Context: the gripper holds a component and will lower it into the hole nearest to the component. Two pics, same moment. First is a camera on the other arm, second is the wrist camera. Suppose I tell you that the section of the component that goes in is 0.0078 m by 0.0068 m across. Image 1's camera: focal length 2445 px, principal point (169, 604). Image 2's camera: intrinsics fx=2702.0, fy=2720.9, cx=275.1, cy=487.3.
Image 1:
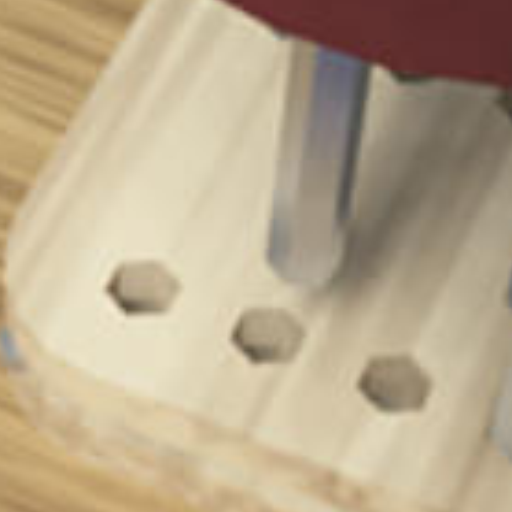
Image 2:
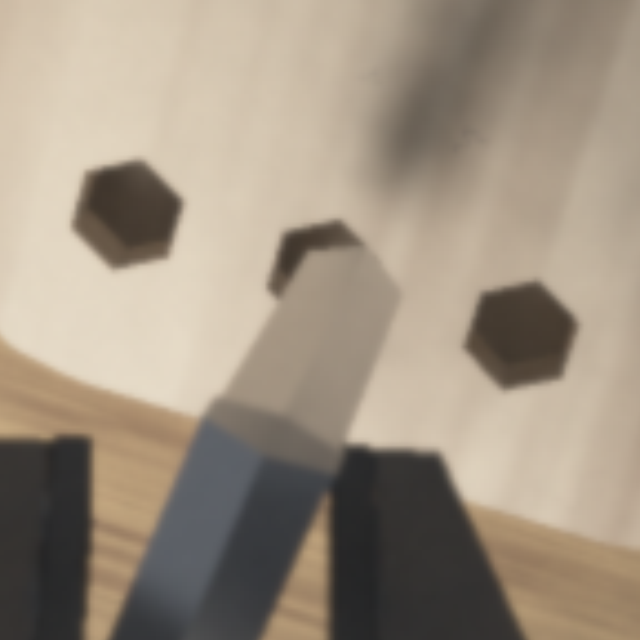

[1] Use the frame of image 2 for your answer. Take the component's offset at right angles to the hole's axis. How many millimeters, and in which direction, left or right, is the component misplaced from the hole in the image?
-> 2.4 mm, right
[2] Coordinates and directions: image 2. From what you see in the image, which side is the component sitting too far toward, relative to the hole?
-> The right
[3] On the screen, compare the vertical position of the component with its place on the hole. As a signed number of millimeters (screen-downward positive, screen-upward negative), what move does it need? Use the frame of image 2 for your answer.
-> +1.2 mm
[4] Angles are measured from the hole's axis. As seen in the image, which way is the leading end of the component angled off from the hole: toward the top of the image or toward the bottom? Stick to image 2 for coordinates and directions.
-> bottom
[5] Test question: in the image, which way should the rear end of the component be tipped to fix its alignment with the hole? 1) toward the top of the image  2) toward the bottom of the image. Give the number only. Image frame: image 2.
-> 2
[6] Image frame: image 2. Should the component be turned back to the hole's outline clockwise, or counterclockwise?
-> counterclockwise
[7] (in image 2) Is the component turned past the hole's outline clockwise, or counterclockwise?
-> clockwise
